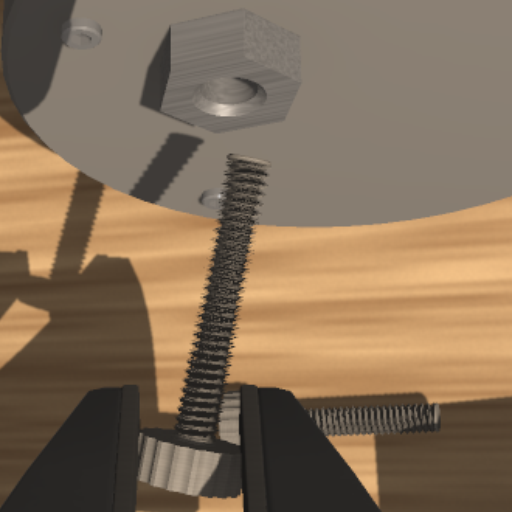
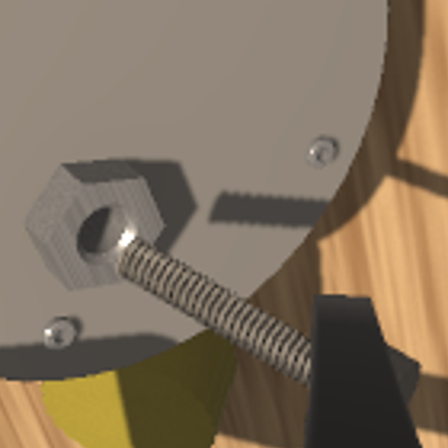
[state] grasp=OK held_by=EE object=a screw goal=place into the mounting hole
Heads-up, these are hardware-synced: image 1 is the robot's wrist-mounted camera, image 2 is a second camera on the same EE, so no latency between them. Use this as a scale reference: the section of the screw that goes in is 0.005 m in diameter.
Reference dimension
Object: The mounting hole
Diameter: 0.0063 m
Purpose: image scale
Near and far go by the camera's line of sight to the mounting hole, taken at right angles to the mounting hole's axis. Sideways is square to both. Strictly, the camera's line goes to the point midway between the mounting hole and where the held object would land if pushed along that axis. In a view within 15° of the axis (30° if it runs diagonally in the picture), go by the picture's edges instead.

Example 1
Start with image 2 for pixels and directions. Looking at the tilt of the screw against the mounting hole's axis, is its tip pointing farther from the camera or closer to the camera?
closer

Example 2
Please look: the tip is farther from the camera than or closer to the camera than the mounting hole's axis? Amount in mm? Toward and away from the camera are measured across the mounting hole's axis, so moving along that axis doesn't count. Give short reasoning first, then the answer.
Image 2: tip at [128, 255], mounting hole at [106, 234]
Image 1: tip at [249, 158], mounting hole at [229, 97]
Let g be the gap along the axis, d the offset away from image 2's camera, and s the offset downward in image 2
s ≈ 0.1 mm
In image 2 it looks 3.4 mm out along the axis: 0.65 g + 0.76 d = 3.4
In image 1 it looks 2.1 mm across the axis (right is positive): -0.81 d - 0.59 s = 2.1
Solving: g = 8.3 mm, d = -2.7 mm
Answer: closer, 2.7 mm
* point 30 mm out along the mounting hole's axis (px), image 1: [232, 359]
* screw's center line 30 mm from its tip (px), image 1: [194, 437]
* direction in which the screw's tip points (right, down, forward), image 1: [0.19, -0.98, -0.06]
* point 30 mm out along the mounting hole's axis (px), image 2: [246, 363]
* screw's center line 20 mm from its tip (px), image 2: [273, 342]
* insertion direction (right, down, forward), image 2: [-0.57, -0.42, 0.71]
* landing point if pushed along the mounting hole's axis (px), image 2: [93, 223]
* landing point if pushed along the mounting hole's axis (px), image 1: [248, 89]

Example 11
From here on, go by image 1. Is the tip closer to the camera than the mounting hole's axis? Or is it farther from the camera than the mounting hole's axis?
closer

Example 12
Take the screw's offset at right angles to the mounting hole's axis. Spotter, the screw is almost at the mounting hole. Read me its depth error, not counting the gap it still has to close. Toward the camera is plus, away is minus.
+1.6 mm
